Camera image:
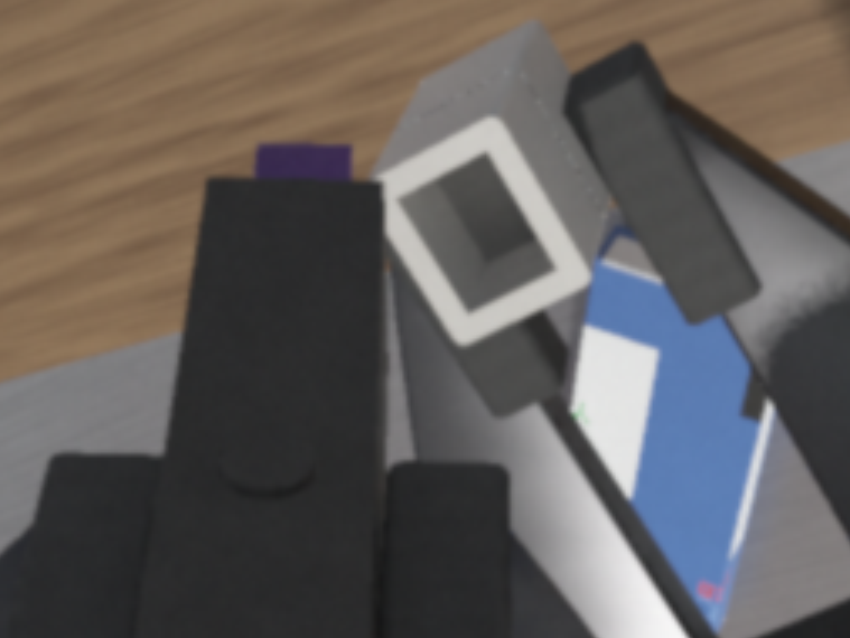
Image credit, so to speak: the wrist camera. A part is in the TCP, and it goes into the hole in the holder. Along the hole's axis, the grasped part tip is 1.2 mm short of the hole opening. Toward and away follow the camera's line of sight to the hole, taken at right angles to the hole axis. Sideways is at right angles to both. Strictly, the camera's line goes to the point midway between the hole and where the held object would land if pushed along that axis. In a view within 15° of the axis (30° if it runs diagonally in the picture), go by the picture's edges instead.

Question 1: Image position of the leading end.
(308, 196)
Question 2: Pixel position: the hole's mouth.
(477, 234)
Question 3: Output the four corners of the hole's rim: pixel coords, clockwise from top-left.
(395, 198), (487, 150), (558, 269), (468, 315)
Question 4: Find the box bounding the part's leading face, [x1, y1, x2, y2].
[260, 142, 353, 248]
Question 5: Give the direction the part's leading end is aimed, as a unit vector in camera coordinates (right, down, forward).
[-0.08, -0.69, 0.72]
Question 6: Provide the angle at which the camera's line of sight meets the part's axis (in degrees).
30.2 degrees
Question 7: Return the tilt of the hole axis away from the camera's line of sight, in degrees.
22.5 degrees
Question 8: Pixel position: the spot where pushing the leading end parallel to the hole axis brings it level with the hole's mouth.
(311, 190)
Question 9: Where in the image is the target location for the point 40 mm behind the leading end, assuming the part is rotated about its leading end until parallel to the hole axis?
(143, 466)
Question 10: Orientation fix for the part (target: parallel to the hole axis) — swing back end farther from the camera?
No
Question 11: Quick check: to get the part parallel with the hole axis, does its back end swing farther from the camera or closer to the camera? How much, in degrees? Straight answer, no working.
Closer, 5.0 degrees
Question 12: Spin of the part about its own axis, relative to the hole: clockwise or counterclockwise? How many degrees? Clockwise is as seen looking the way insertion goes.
Clockwise, 32.8 degrees
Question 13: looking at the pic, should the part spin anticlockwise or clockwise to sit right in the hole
anticlockwise
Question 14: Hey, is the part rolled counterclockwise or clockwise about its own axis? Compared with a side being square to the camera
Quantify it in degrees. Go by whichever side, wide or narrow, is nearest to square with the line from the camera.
Counterclockwise, 6.8 degrees
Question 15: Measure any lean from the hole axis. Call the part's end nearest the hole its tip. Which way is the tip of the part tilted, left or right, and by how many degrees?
Left, 12.4 degrees
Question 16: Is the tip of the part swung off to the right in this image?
No.
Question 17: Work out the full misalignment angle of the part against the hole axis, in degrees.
13.4 degrees
